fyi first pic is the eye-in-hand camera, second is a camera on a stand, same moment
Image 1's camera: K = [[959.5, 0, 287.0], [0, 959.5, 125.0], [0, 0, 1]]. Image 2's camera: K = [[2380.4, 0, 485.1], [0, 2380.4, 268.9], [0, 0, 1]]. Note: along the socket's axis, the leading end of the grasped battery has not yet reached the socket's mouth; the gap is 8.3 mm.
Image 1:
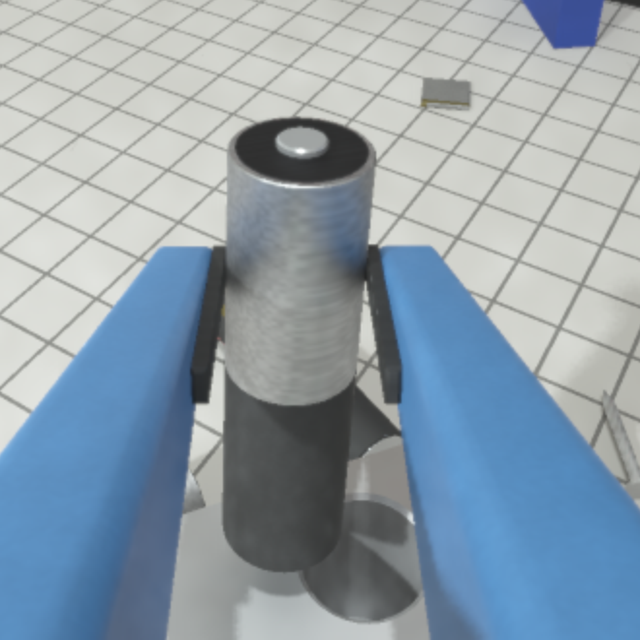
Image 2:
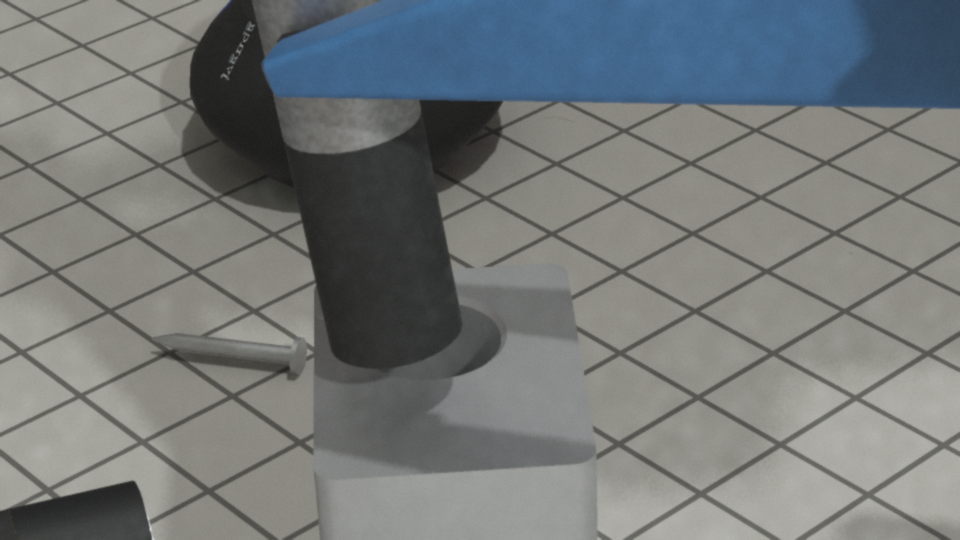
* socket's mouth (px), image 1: [364, 554]
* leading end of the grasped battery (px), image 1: [282, 522]
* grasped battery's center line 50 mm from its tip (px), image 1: [296, 249]
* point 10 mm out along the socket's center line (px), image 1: [366, 517]
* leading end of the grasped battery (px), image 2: [396, 336]
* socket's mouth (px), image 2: [430, 335]
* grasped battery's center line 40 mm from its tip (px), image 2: [340, 66]
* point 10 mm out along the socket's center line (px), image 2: [426, 276]
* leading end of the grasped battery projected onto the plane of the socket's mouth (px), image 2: [400, 386]
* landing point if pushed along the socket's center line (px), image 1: [282, 553]

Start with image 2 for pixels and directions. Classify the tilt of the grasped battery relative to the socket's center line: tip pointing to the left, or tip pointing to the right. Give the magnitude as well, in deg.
right, 7 deg

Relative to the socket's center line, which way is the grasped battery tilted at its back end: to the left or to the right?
left

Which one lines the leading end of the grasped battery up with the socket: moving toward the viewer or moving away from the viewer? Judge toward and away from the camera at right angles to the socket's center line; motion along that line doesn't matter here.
away

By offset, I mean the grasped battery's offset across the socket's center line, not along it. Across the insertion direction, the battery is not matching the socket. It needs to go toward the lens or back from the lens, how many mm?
Back from the lens, 12.0 mm.

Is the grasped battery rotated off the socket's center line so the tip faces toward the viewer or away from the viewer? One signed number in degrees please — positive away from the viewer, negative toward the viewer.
-6

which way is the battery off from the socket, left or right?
left

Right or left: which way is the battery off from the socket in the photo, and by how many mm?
Left, 4.6 mm
